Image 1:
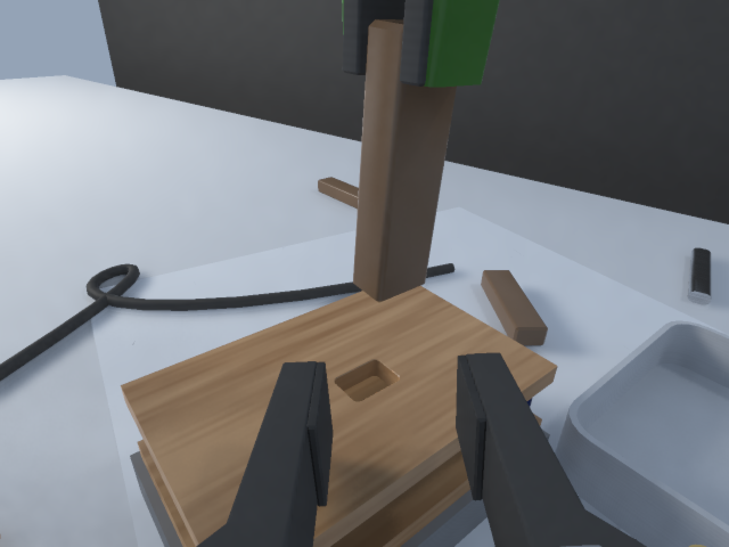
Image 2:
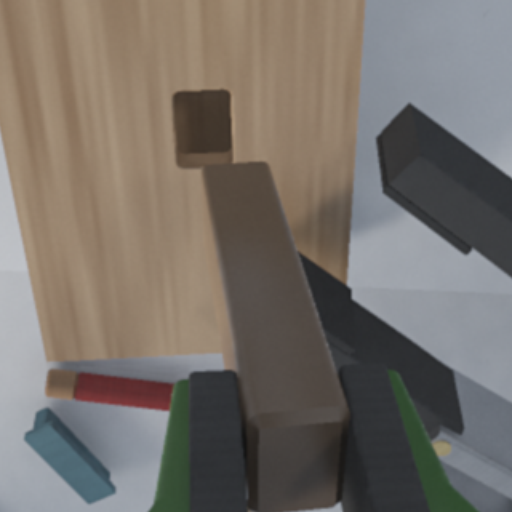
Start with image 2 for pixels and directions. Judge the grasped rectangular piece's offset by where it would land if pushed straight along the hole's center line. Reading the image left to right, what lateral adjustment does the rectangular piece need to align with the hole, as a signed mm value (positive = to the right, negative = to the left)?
-5.0 mm
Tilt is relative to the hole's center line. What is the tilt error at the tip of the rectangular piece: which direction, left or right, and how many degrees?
Left, 4°
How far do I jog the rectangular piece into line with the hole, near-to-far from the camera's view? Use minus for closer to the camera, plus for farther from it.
+2.0 mm
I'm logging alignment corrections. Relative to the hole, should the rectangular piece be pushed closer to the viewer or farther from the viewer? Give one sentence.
It should be pushed farther from the viewer.
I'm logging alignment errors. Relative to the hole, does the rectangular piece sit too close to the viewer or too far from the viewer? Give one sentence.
It sits too close to the viewer.
